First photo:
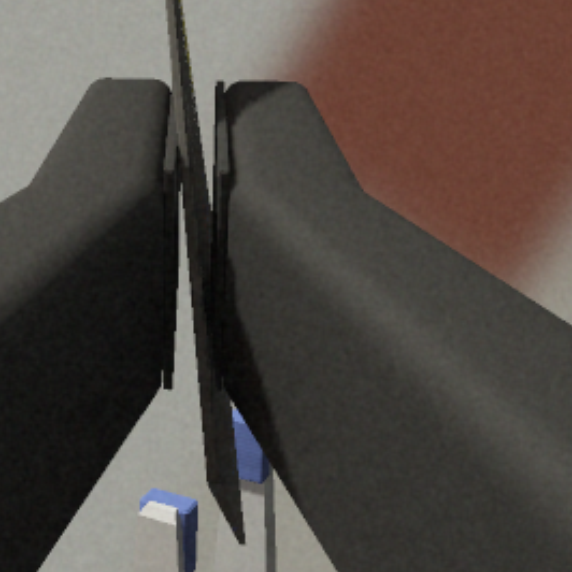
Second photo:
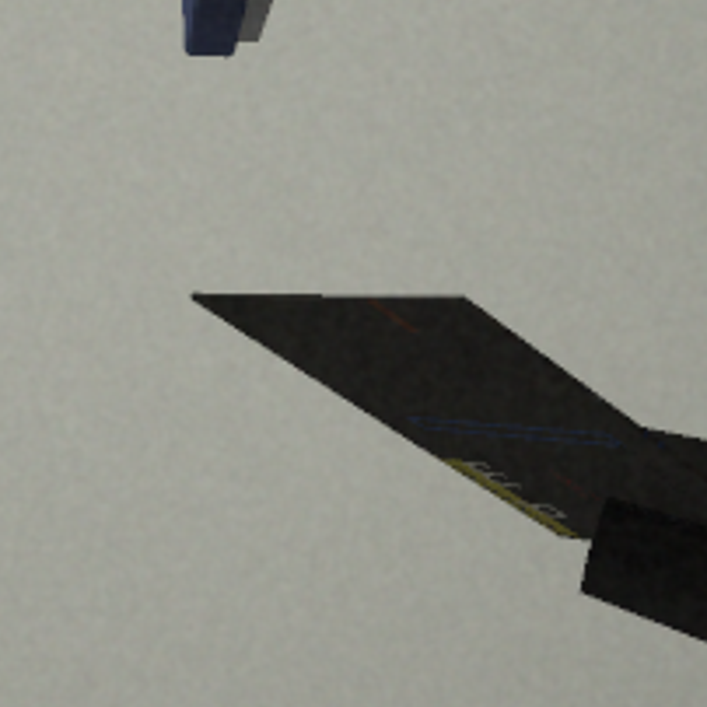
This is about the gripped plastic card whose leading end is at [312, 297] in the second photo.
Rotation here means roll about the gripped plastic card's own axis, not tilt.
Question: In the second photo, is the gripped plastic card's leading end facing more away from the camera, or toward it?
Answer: Toward
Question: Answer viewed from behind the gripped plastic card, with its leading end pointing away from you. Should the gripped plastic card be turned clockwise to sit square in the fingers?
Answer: Yes
